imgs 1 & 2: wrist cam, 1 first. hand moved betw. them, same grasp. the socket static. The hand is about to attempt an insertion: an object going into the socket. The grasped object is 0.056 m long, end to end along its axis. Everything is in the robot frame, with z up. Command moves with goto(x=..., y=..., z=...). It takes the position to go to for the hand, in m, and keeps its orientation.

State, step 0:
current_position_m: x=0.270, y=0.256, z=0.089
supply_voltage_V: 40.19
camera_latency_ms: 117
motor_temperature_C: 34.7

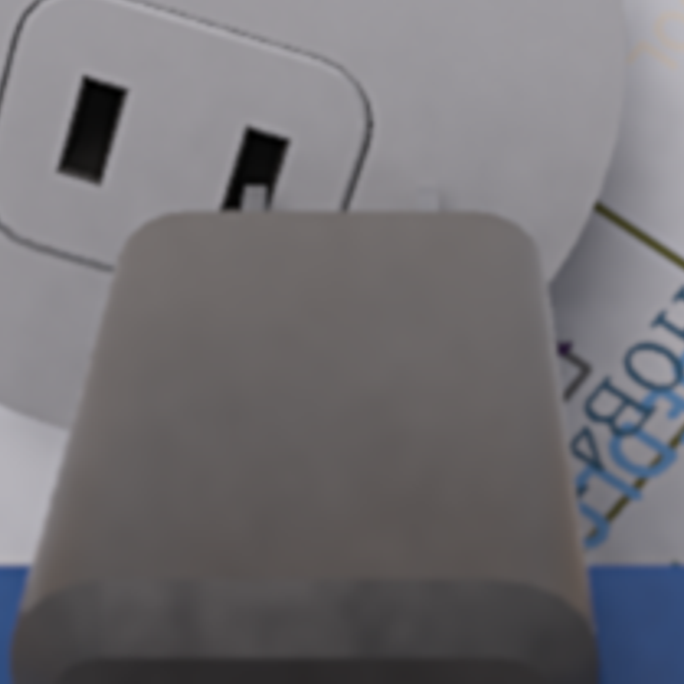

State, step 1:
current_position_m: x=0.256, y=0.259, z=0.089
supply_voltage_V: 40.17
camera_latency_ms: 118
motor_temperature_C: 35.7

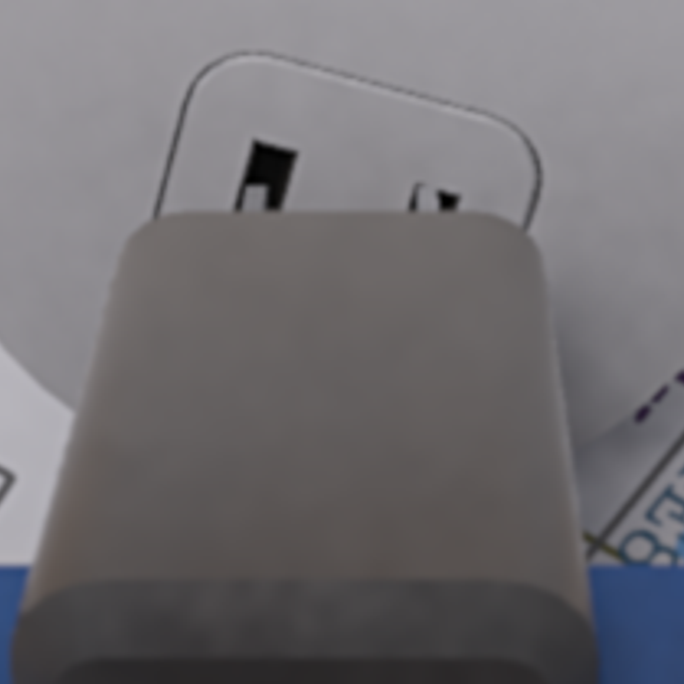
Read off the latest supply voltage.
40.17 V
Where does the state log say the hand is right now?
x=0.256, y=0.259, z=0.089
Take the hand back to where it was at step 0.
goto(x=0.270, y=0.256, z=0.089)
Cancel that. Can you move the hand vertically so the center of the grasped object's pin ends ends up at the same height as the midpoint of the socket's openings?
goto(x=0.256, y=0.259, z=0.087)
